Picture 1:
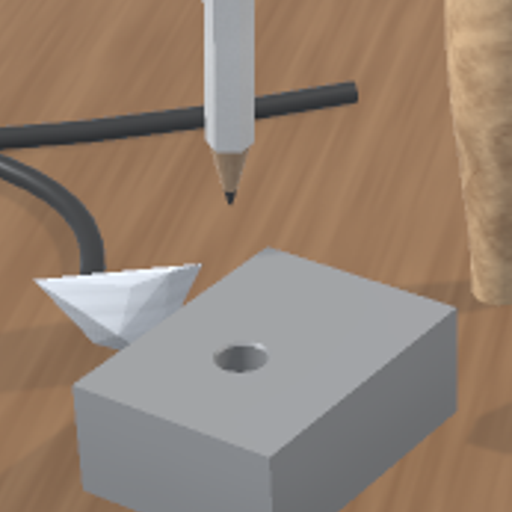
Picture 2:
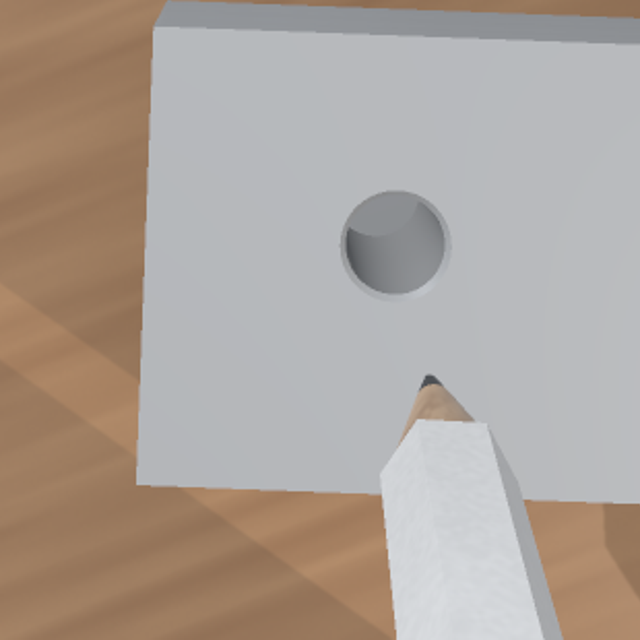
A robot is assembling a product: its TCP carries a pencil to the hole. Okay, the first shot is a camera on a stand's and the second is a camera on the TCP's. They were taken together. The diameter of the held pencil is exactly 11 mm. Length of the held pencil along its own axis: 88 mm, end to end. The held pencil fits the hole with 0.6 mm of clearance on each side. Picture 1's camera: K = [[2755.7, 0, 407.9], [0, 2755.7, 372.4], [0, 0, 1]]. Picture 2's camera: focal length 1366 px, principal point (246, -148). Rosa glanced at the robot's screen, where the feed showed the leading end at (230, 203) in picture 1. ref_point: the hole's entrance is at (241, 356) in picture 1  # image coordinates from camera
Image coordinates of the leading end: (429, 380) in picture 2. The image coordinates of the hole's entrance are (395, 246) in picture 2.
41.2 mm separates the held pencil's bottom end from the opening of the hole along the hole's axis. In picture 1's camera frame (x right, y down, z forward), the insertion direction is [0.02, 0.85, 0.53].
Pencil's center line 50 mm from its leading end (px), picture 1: (229, 7)
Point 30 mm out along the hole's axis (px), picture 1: (235, 244)
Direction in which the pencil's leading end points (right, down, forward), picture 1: [-0.03, 0.80, 0.60]
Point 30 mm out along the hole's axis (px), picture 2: (428, 332)
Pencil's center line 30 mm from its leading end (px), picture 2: (469, 582)
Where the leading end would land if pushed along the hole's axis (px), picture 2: (384, 249)
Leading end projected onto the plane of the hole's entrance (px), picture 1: (239, 359)

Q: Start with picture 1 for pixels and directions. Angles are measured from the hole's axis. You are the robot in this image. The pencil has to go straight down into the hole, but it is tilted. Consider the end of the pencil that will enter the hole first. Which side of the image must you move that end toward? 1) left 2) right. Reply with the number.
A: 2

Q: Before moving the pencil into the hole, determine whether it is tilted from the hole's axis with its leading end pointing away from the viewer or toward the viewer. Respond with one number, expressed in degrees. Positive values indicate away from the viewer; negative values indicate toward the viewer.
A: +5

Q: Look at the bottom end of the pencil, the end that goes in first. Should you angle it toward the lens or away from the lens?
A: toward

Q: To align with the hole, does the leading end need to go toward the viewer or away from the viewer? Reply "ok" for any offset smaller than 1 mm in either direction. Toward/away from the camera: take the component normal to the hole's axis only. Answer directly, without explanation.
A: Away

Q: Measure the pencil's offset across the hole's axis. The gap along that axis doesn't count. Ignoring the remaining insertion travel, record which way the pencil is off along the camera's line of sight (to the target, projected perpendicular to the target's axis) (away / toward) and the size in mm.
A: Toward, 1.3 mm

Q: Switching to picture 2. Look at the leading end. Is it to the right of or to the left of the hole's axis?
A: Left

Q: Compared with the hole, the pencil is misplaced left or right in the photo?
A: Left
